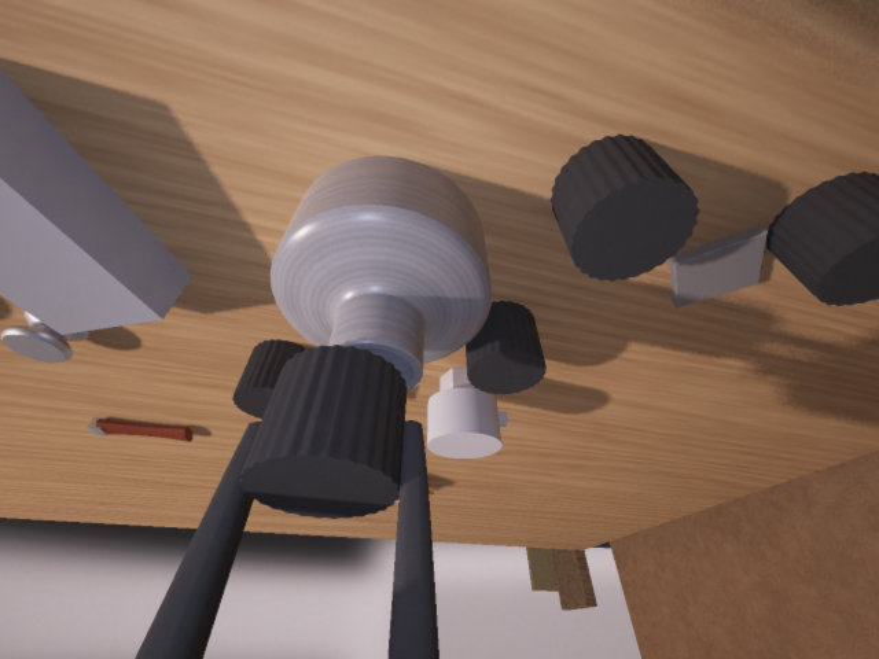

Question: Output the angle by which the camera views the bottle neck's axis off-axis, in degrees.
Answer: 56.2
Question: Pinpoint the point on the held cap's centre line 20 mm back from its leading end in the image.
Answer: [331, 450]
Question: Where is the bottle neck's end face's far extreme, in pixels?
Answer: [368, 396]
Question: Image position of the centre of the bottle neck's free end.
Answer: [374, 372]
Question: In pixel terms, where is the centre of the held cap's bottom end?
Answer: [345, 387]
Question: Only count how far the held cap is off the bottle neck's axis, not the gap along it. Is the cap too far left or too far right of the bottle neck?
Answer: left
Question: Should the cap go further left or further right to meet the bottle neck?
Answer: right
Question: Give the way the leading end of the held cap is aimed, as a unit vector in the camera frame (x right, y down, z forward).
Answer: [-0.01, -0.70, 0.72]
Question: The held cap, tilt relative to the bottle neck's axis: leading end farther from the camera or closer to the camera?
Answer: farther
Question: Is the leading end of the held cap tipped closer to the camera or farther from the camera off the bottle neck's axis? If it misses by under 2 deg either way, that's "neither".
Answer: farther
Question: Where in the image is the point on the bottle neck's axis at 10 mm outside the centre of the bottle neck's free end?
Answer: [369, 401]
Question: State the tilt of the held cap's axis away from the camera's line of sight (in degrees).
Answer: 54.4
